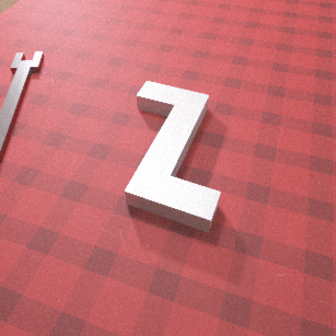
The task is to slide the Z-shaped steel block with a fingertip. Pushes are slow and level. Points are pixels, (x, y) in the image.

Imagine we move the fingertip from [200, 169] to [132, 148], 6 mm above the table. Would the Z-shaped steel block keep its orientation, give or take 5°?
No.
